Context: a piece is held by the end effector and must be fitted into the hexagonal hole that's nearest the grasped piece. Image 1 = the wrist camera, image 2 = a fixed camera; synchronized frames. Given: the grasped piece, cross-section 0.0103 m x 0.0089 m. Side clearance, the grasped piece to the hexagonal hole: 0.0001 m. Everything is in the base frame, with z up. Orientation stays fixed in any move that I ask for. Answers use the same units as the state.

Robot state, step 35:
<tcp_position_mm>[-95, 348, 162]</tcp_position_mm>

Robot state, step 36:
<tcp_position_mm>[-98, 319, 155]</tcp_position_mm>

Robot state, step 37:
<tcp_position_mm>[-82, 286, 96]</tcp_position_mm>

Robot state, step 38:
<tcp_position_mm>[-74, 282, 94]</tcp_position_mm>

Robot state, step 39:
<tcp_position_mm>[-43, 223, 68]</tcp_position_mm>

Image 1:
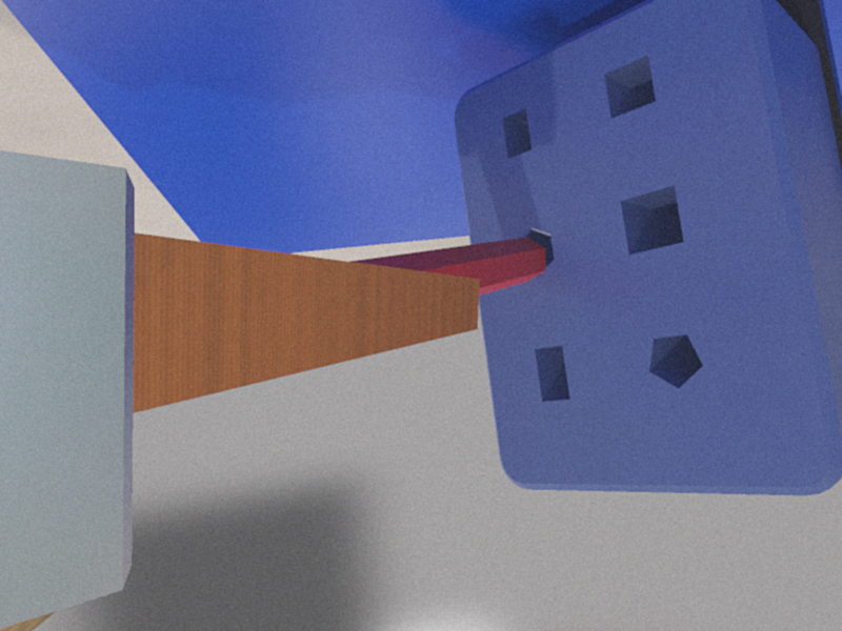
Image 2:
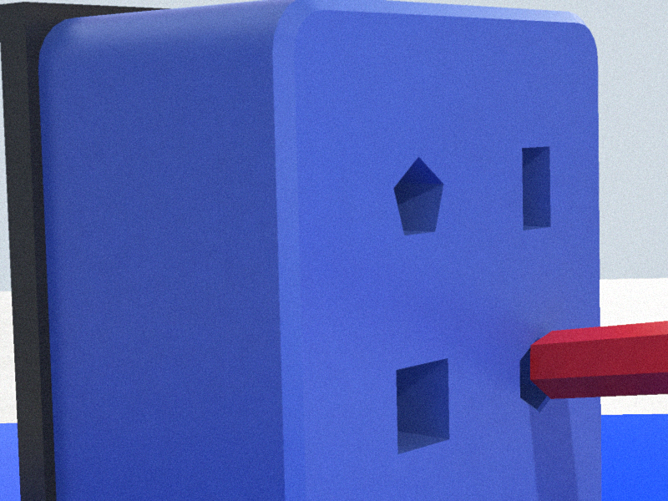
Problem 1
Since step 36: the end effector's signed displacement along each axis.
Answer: [55, -96, -87]

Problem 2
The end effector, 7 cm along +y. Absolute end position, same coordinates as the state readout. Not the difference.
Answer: [-43, 293, 68]
